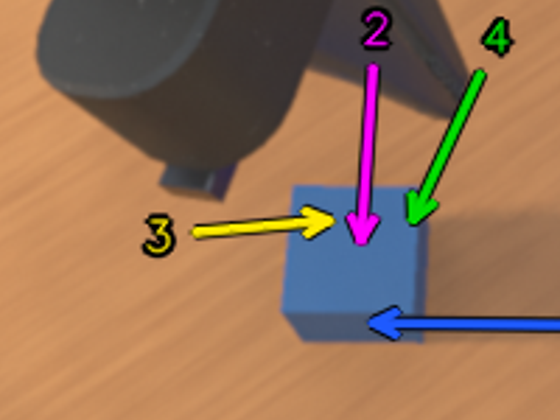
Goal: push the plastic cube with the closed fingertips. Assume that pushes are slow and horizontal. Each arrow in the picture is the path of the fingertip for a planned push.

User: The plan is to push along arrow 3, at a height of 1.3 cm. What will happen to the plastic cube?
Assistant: It slides, and turns clockwise by about 20° (seen from above).
